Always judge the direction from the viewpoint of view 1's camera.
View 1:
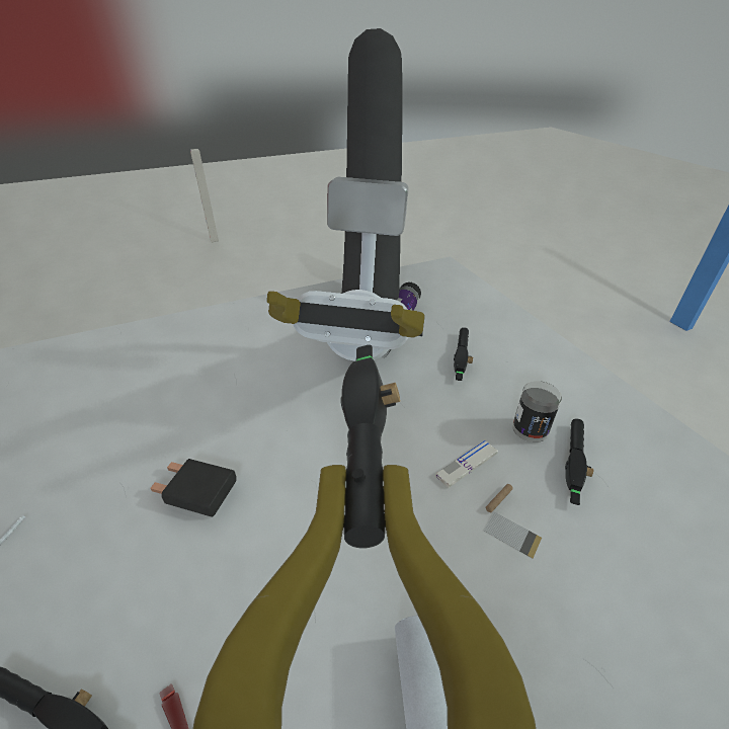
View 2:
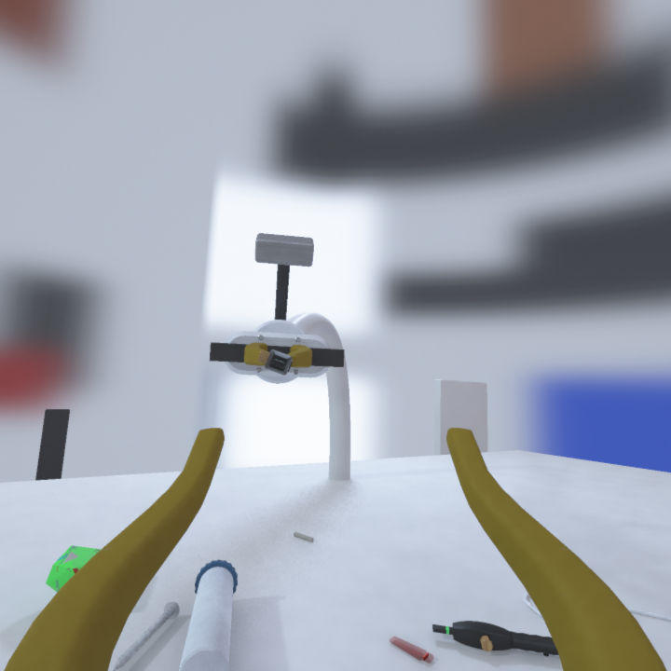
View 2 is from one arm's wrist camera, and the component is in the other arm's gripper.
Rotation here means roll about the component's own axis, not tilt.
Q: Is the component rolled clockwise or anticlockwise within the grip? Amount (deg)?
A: anticlockwise, 17°
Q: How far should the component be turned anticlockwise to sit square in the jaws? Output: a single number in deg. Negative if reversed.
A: -17
